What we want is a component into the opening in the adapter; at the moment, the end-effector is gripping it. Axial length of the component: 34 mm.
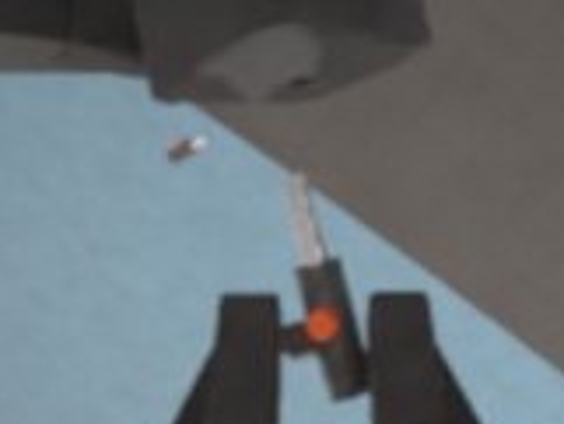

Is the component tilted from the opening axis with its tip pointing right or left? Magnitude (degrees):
Left, 4 degrees
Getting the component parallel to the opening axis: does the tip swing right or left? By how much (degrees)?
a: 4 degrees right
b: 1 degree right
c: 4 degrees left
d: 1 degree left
a
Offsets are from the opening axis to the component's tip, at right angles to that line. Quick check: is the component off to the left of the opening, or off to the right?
It's off to the left.
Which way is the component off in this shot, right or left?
It's off to the left.
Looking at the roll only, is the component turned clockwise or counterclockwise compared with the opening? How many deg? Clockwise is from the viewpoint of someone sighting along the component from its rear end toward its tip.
Hard to tell from this view: somewhere between 41 degrees clockwise and 13 degrees counterclockwise. A closer look or another angle would help.
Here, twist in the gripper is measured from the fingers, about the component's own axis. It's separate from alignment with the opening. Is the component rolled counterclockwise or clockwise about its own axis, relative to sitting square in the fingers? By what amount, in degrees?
Hard to tell from this view: probably between 32 degrees clockwise and 21 degrees counterclockwise. A closer look or another angle would help.
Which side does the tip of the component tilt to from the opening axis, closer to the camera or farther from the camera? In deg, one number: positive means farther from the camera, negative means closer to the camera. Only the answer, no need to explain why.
-4
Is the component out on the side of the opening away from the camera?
Yes
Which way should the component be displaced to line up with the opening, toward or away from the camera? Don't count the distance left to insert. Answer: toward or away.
toward
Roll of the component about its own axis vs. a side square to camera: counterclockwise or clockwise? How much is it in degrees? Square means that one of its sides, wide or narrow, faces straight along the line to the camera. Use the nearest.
Can't tell exactly from this view: somewhere between 19 degrees clockwise and 35 degrees counterclockwise. A closer look or another angle would help.
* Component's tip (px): (293, 176)
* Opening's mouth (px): (304, 81)
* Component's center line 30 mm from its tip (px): (344, 364)
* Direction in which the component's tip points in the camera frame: [-0.26, -0.96, -0.14]
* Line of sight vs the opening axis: 76 degrees
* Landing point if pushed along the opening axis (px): (276, 94)
